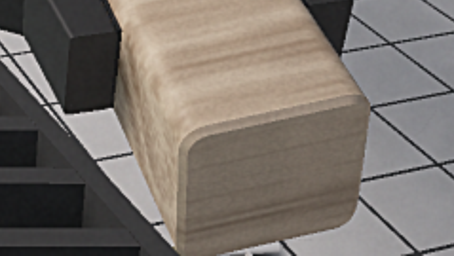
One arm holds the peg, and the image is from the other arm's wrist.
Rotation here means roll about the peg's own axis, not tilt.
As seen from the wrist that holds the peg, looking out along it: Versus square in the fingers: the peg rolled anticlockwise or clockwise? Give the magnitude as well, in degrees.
Clockwise, 5.3 deg

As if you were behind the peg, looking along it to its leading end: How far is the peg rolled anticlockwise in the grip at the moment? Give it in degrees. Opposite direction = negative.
-5.3

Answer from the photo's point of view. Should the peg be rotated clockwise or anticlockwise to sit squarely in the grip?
Clockwise
